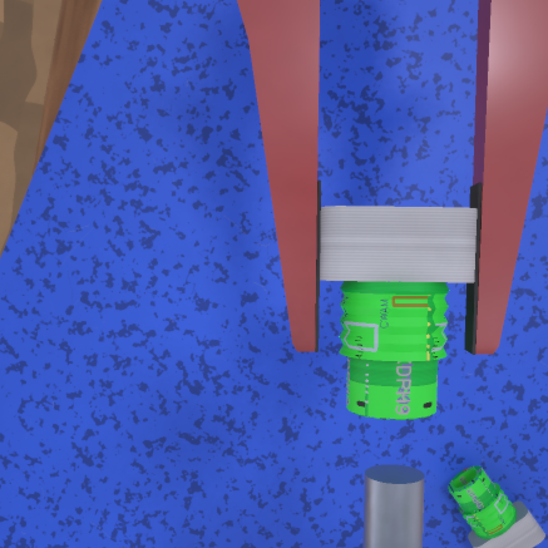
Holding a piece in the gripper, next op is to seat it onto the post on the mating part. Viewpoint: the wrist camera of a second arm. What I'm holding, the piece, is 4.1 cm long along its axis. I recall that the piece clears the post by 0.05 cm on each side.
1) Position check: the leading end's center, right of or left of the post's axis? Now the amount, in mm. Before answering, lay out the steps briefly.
Leading end at (391, 409), post at (394, 473)
Gap along the axis ≈ 10.4 mm
Pushed straight on, it lands at (389, 457)
Its miss has a component of 5.0 px left
Scale that way ≈ 4.95 px/mm
Offset = 5.0 / 4.95 = 1.0 mm
Answer: 1.0 mm left
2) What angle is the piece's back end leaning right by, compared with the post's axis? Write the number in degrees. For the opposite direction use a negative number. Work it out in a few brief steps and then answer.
Leading end at (391, 409)
30 mm back along its center line: (394, 266)
If it were straight, that would be at (394, 266)
The difference has a component of 0.0 px left
At about 4.89 px/mm, that's 0.0 / 4.89 = 0.0 mm
Its back end leans asin(0.0 / 30) = 0° that way
Answer: 0
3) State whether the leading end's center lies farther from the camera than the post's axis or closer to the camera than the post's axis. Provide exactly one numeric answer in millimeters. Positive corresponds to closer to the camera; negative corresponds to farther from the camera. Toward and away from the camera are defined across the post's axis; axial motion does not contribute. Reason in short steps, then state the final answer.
Leading end at (391, 409), post at (394, 473)
Gap along the axis ≈ 10.4 mm
Pushed straight on, it lands at (389, 457)
Its miss has a component of 16.0 px farther from the camera
Scale that way ≈ 1.53 px/mm
Offset = 16.0 / 1.53 = 10.5 mm
Answer: -10.5
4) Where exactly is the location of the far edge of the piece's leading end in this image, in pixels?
(391, 399)
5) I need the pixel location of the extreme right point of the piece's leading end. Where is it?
(436, 411)
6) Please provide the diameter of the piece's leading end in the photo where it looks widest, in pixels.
90
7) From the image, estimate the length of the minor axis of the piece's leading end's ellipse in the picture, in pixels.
20
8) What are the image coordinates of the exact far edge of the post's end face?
(394, 464)
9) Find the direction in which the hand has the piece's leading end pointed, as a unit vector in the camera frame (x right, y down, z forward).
[-0.01, 1.00, 0.09]
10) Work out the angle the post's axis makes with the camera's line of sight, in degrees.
72
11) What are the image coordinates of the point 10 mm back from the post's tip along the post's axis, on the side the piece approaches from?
(395, 423)
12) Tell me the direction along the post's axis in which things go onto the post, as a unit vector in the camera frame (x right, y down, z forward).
[-0.01, 1.00, 0.09]
